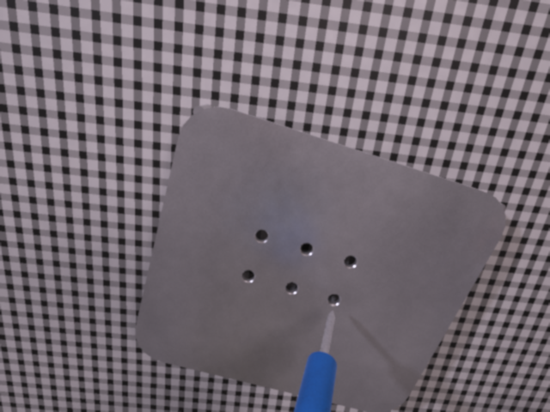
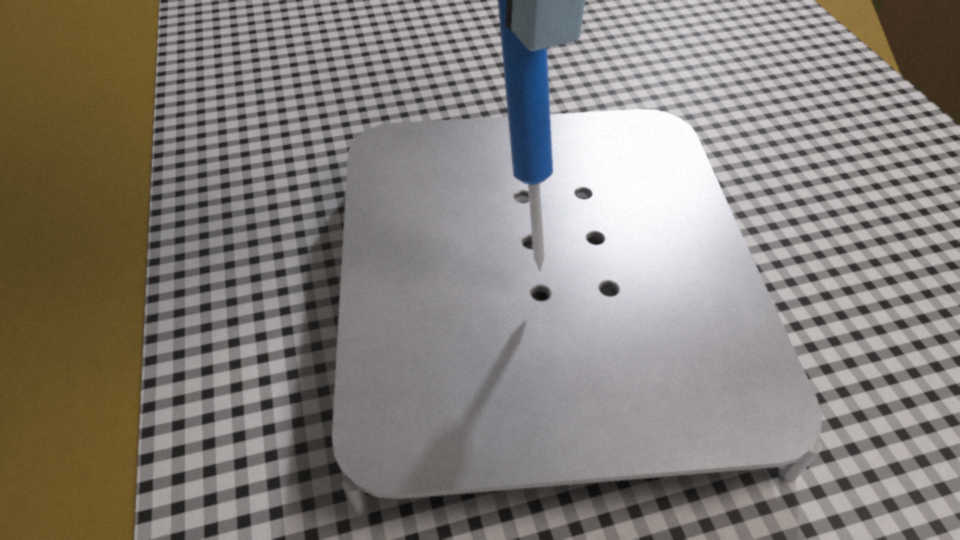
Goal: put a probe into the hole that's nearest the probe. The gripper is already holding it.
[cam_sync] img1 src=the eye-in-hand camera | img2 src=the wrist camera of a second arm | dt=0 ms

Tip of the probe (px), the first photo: (332, 310)
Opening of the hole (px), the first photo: (334, 299)
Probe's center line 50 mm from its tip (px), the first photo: (315, 395)
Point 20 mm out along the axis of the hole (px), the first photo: (341, 325)
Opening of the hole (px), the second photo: (540, 292)
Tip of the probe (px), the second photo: (540, 270)
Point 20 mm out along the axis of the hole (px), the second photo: (545, 252)
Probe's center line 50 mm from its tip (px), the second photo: (529, 123)
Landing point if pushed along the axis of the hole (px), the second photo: (538, 288)
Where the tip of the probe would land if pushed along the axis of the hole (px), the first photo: (329, 299)
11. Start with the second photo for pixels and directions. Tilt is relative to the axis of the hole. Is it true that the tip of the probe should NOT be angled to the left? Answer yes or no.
no
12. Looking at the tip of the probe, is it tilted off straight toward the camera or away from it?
Toward
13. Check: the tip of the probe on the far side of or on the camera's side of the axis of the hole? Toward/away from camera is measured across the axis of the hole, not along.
Far side
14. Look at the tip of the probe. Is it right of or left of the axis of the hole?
Left
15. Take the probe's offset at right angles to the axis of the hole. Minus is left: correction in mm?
1.0 mm
